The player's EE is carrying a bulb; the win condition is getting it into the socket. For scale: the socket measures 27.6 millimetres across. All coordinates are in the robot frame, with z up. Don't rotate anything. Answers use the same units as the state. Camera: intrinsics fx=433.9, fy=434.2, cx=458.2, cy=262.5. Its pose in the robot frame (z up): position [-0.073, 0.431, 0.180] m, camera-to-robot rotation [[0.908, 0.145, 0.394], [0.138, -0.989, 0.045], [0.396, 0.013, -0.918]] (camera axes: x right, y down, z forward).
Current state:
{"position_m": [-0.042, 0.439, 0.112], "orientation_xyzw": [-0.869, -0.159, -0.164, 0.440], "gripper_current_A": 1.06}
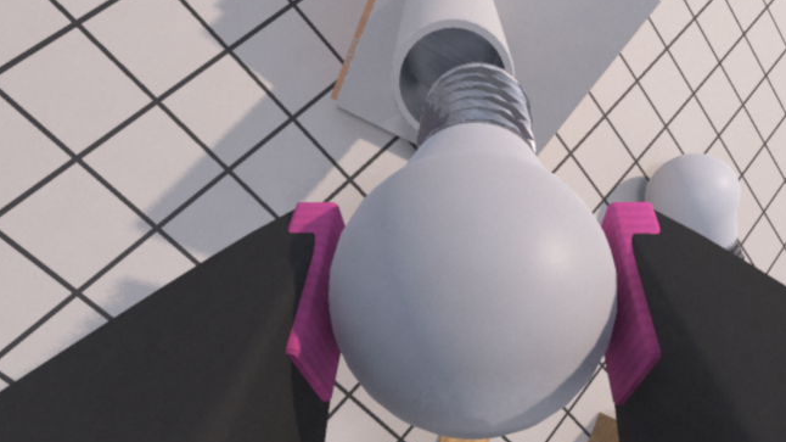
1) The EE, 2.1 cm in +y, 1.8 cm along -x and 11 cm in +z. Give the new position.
[-0.060, 0.460, 0.222]

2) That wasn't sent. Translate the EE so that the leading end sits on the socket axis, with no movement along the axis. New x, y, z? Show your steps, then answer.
Now at [-0.042, 0.439, 0.112]
Move by [-0.005, 0.000, -0.001]
x: -0.042 - 0.005 = -0.047
y: 0.439 + 0.000 = 0.439
z: 0.112 - 0.001 = 0.111
=> [-0.047, 0.439, 0.111]

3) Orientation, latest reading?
[-0.869, -0.159, -0.164, 0.440]
